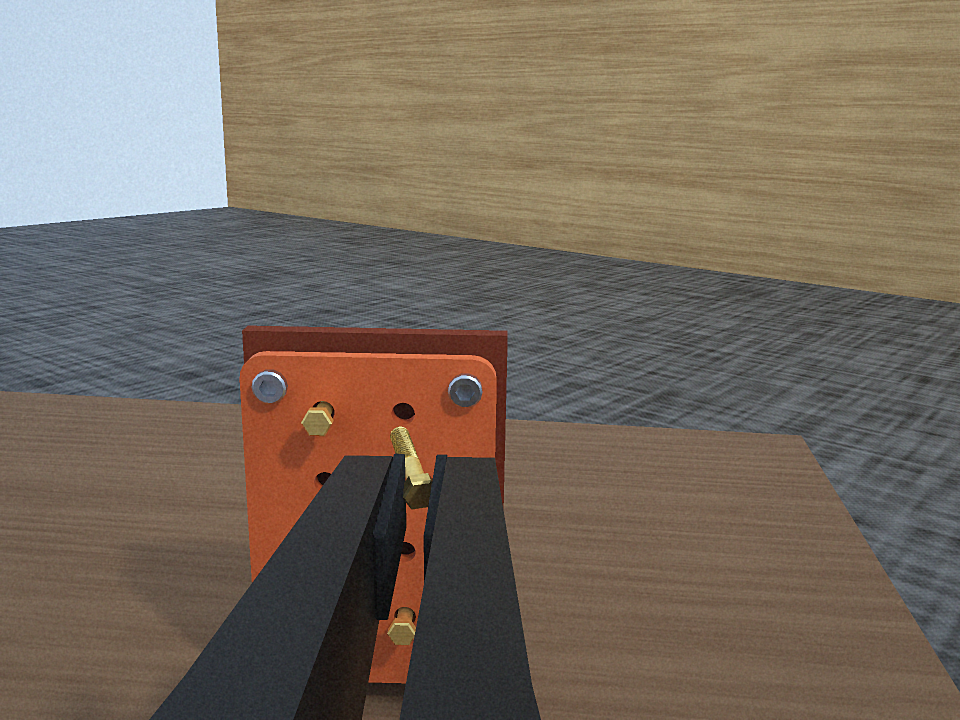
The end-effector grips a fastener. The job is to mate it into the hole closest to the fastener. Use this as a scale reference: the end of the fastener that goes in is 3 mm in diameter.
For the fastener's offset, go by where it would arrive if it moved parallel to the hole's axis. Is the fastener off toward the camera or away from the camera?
toward the camera

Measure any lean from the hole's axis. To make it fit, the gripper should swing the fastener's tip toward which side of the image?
Right

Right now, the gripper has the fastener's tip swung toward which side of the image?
Left

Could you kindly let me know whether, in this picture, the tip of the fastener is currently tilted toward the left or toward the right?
The tip is tilted toward the left.

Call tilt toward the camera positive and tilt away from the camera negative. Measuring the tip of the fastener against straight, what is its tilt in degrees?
+7°
